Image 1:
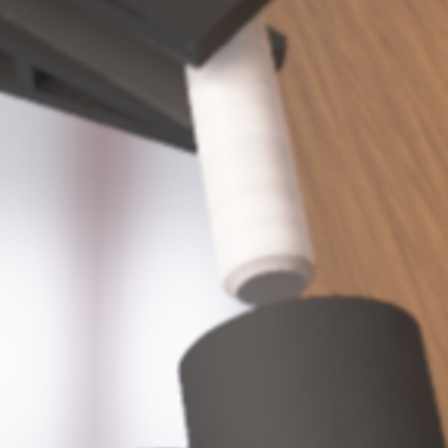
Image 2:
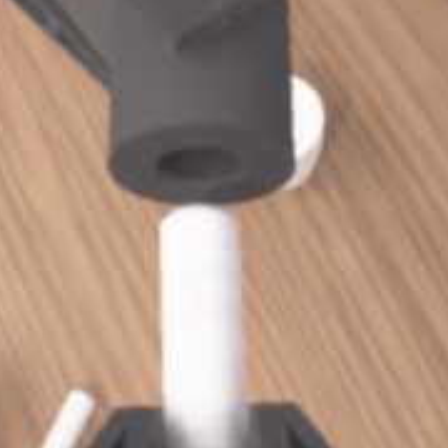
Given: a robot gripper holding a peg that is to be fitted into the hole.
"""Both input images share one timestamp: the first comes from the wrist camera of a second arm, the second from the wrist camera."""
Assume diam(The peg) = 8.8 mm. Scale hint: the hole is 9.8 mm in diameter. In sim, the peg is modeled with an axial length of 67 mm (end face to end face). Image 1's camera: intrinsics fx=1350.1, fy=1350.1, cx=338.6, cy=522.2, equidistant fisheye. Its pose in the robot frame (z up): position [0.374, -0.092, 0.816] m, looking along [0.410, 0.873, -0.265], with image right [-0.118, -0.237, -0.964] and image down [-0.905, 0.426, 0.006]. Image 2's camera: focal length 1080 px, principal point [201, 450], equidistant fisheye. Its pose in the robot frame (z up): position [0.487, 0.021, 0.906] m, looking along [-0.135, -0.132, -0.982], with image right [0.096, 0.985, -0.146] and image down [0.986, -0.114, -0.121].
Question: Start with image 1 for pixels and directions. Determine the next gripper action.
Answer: Shift the peg 1 mm to the right and 1 mm away from the viewer. Then guide it straight in.
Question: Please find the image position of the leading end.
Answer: [271, 289]
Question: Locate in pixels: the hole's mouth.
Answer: [299, 356]
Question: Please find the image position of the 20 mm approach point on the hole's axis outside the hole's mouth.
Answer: [266, 175]
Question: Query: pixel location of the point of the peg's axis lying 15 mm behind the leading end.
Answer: [247, 159]
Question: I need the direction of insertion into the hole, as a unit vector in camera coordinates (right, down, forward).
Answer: [0.17, 0.93, -0.31]
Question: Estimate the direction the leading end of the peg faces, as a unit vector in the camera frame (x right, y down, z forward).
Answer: [0.18, 0.92, -0.34]
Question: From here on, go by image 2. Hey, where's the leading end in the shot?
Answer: [199, 217]
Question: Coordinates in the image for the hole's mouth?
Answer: [202, 168]
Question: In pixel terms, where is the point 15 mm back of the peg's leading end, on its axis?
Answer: [203, 341]
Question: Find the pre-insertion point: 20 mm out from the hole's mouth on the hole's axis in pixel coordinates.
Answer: [202, 328]
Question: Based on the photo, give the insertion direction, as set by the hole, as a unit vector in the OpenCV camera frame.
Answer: [0.00, -0.98, 0.20]
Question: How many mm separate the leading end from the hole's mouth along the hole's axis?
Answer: 7 mm
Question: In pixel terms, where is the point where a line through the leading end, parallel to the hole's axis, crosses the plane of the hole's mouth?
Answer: [199, 162]
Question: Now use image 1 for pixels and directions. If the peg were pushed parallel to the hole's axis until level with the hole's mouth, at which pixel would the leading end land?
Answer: [283, 357]
